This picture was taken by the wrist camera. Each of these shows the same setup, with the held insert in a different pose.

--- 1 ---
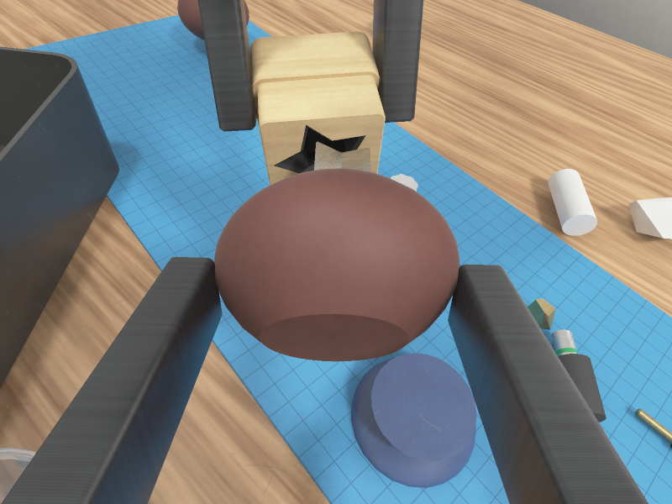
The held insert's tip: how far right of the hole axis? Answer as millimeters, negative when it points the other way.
4
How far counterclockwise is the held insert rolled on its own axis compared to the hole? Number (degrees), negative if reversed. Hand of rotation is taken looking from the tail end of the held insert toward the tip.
11
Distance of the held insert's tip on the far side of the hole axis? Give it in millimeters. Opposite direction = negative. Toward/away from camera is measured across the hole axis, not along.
1
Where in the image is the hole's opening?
(323, 161)
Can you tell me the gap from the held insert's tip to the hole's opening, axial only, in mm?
3 mm

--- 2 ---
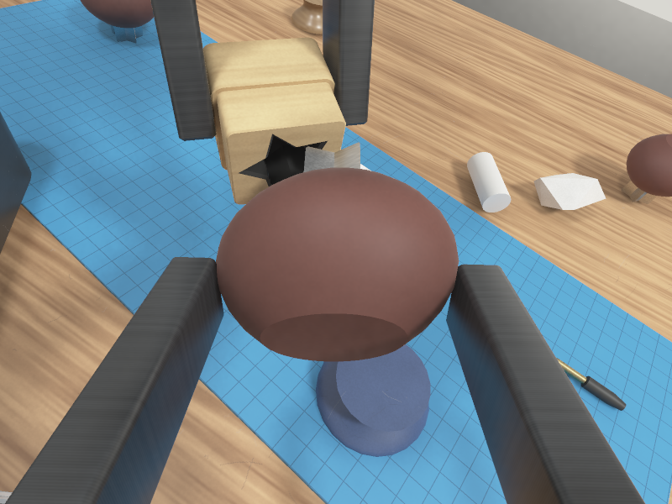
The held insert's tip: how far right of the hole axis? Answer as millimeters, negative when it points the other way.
14
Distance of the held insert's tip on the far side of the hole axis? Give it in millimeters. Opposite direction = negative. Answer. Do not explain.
-2
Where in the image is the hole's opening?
(287, 166)
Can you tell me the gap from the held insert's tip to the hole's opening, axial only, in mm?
8 mm

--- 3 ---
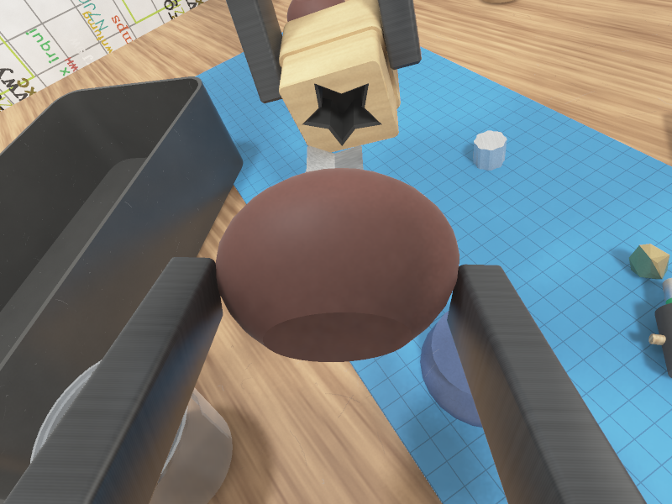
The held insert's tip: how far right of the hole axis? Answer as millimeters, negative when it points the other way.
-2
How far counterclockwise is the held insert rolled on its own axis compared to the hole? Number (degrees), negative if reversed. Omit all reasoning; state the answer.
-1
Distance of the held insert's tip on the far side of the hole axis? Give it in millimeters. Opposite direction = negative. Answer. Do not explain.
-5
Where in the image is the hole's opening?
(341, 113)
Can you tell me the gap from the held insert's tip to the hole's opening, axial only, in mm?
30 mm
